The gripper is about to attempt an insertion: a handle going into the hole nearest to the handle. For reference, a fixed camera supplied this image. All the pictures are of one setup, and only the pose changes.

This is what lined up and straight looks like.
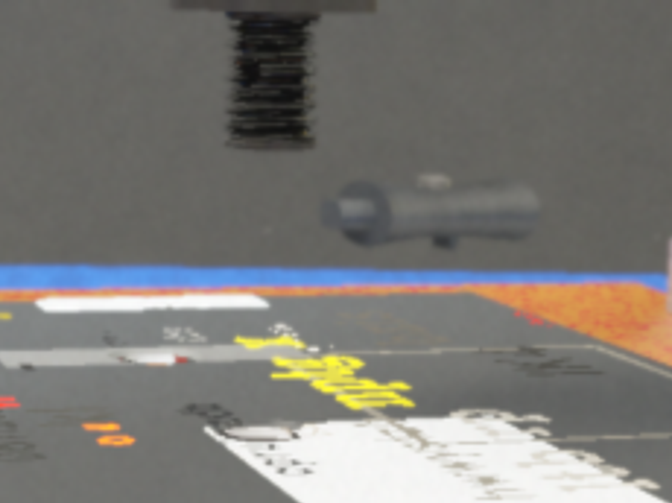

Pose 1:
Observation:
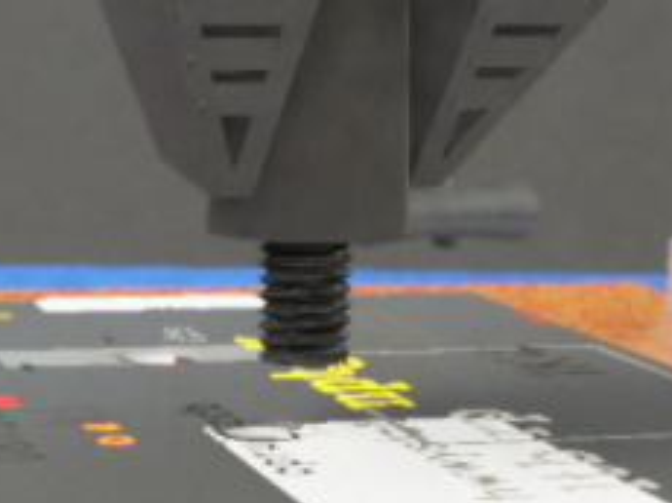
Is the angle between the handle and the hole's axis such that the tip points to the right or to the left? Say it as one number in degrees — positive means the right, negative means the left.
0
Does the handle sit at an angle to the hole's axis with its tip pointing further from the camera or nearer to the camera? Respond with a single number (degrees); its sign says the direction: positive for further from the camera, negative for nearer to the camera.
0

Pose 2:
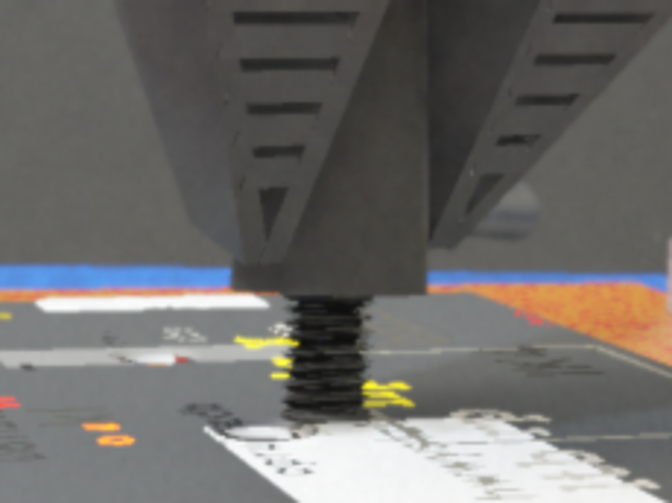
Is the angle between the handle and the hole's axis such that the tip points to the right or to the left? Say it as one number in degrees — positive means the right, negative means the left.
0
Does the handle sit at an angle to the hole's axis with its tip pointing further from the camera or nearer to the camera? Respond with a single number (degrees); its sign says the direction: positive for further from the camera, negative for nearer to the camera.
-6

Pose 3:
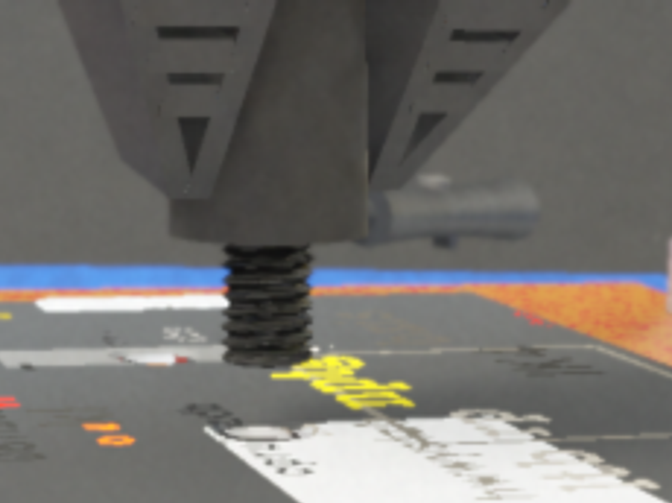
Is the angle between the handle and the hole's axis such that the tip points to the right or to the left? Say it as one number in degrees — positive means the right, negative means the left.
+1
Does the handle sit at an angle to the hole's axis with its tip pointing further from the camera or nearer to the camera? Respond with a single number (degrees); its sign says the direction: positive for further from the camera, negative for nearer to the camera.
+1

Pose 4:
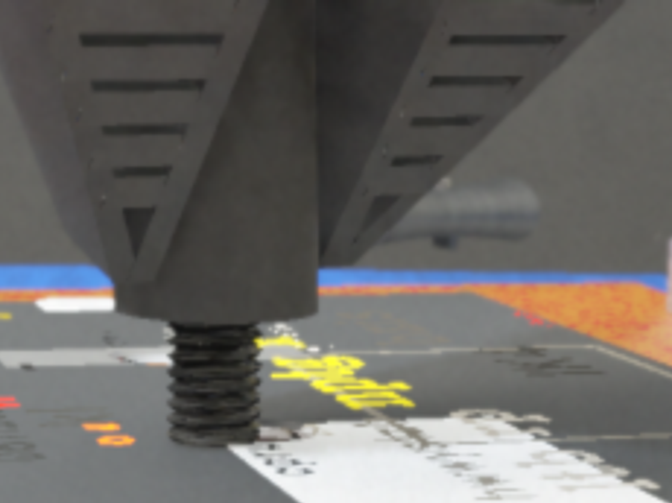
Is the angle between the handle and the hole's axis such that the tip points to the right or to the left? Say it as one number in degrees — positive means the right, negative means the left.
0
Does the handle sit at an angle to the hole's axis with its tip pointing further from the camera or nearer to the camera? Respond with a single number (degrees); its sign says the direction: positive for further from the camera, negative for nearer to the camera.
0

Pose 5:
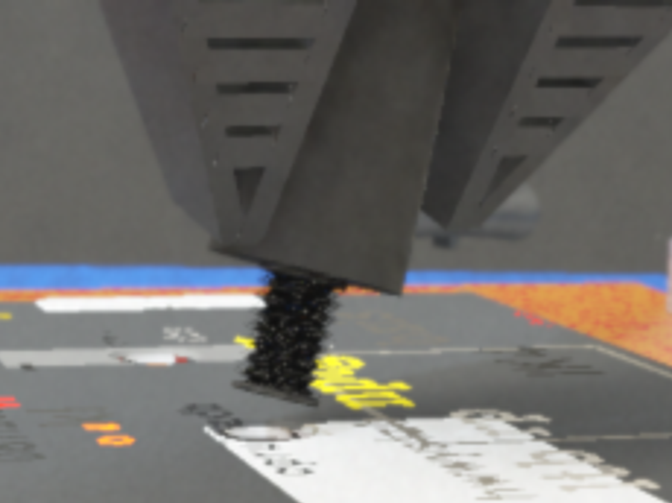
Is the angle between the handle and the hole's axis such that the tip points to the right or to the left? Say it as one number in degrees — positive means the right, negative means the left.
-12
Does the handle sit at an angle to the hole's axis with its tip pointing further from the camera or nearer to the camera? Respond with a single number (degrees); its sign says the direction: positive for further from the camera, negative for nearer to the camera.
-9

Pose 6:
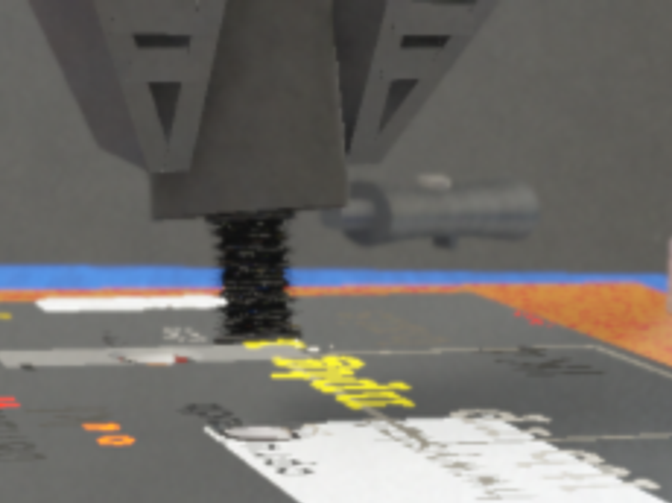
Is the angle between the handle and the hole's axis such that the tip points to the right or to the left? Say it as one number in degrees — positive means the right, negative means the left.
+5
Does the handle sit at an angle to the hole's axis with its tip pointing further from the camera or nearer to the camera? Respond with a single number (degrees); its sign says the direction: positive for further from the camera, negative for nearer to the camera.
-7

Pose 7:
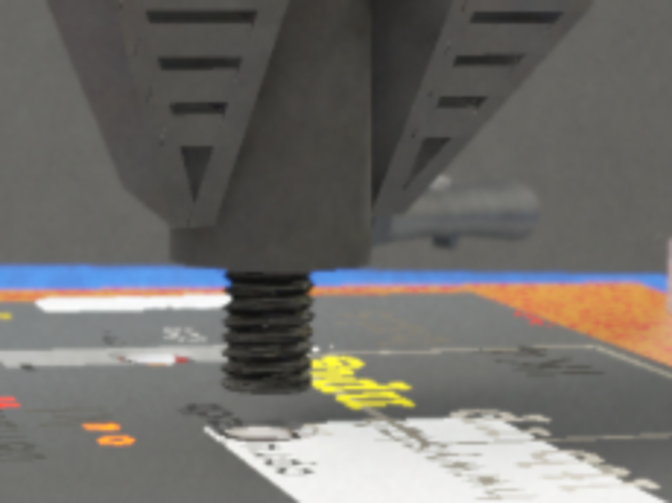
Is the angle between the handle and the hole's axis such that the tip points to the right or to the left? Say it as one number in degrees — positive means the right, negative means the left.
0
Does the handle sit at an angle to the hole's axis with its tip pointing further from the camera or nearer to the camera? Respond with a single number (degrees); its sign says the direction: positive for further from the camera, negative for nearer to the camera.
0
